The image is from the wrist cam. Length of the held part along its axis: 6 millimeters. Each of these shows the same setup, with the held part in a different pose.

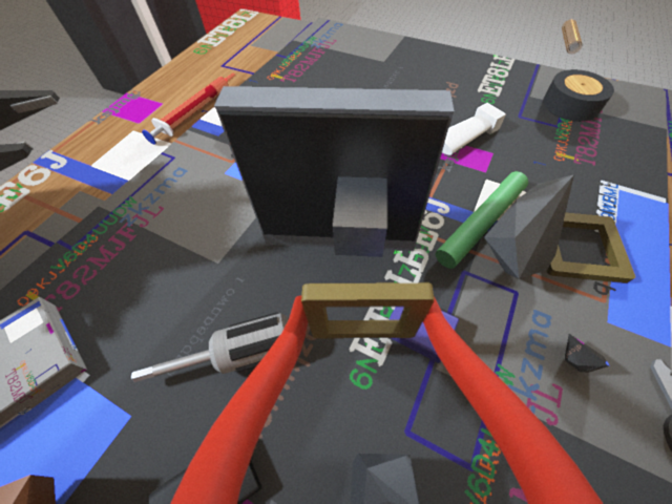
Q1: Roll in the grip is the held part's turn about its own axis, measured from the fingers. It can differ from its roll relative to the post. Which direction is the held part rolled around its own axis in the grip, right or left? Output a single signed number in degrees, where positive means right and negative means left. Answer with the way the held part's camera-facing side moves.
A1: 0

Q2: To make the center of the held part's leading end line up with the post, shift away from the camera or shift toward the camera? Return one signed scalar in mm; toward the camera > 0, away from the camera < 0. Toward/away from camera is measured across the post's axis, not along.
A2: +1.5

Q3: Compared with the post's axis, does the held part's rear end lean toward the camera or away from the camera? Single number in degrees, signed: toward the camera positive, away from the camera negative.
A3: -2

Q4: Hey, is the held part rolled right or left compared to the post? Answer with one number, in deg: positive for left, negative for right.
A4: 0

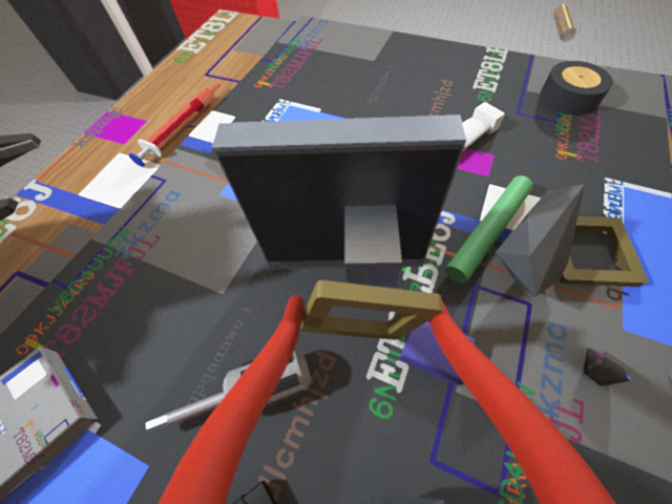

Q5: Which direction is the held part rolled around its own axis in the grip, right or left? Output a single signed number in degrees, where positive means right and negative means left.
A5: +14

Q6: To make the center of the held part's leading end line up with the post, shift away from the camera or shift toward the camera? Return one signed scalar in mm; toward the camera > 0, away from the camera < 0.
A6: -2.9

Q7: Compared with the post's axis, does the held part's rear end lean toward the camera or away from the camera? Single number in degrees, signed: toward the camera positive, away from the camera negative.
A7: -2

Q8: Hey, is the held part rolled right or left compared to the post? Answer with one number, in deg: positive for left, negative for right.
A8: -15

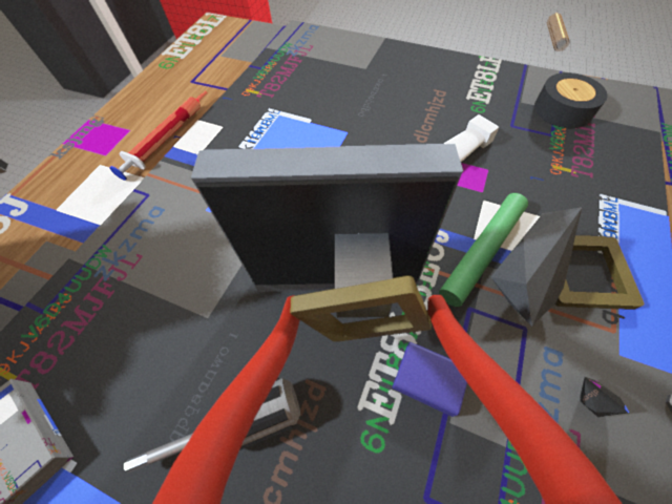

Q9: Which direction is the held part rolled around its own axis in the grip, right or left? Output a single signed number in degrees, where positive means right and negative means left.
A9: -19

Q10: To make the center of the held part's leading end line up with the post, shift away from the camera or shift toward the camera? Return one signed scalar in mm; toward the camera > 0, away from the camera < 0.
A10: -3.4

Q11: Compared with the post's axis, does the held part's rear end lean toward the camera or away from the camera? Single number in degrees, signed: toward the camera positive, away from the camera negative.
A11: -1

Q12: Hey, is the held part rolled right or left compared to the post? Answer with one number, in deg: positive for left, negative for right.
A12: +19

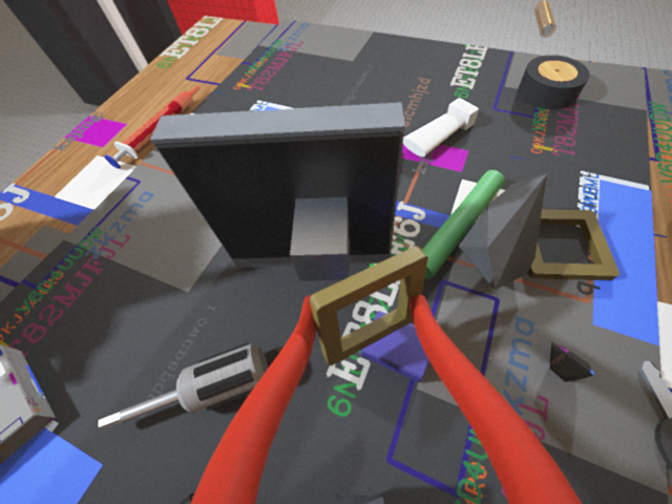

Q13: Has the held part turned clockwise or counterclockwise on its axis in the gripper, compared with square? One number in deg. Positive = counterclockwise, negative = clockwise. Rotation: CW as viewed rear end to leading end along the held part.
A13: +3

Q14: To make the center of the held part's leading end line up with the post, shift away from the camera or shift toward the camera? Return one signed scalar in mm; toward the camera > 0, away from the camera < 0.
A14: +1.2

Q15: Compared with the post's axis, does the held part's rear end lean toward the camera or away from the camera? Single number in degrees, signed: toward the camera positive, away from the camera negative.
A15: +12

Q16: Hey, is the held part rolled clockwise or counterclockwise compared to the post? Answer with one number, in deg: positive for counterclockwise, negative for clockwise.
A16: -2

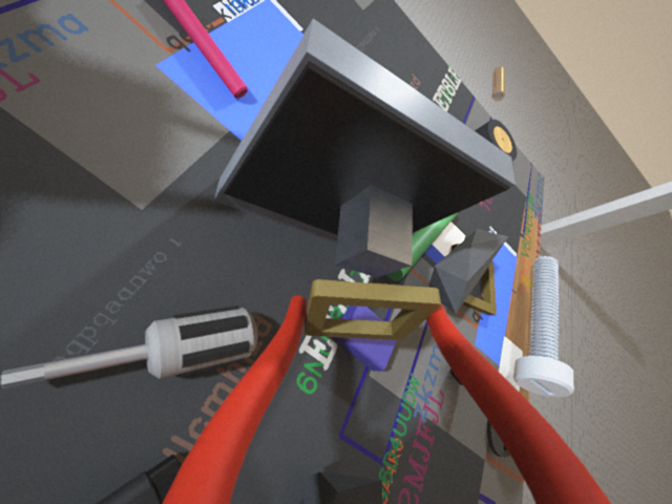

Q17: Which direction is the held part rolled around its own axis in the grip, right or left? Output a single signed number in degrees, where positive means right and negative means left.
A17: +11

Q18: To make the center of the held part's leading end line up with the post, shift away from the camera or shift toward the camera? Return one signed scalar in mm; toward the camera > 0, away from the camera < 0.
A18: +2.0

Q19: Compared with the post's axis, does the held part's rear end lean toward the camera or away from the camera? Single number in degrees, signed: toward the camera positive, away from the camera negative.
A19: +7

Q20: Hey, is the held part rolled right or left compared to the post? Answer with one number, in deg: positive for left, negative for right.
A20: +25

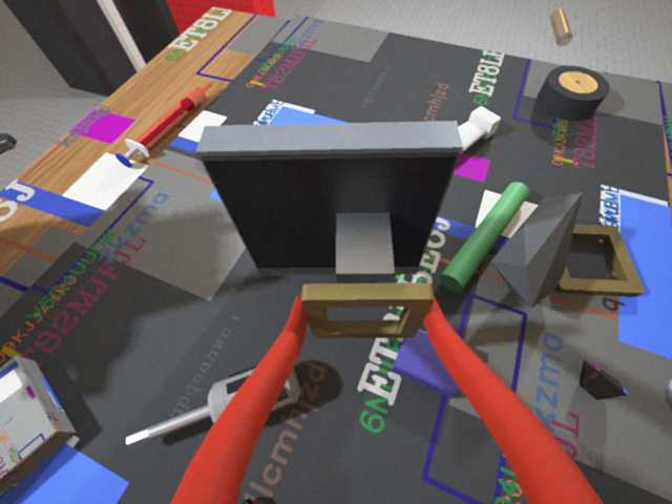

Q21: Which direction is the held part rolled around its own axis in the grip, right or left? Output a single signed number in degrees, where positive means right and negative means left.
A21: 0

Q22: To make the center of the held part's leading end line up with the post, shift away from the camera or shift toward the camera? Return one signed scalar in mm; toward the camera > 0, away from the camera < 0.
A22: 0.0

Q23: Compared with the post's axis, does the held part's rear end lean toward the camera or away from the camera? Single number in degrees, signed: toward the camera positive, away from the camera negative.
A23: 0

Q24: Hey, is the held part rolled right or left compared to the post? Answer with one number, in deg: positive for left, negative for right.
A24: 0

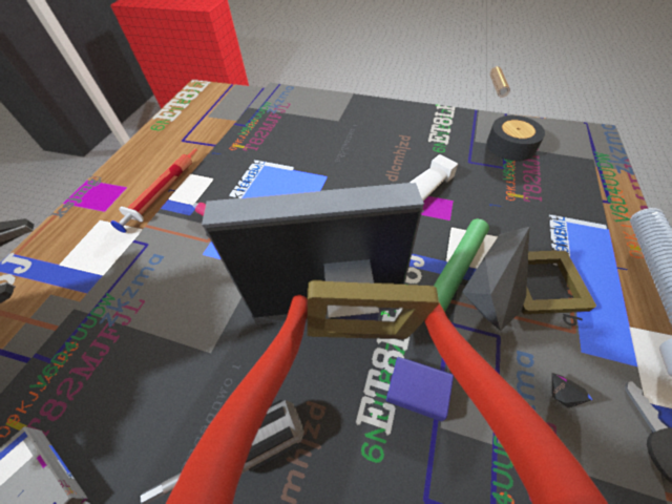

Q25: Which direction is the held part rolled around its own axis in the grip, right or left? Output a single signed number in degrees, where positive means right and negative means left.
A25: +7

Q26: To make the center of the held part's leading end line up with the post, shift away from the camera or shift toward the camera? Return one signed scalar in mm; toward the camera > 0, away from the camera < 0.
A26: -27.8

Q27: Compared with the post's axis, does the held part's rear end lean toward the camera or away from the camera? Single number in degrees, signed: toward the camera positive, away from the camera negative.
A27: -6

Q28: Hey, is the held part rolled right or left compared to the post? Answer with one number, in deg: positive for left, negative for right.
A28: -7
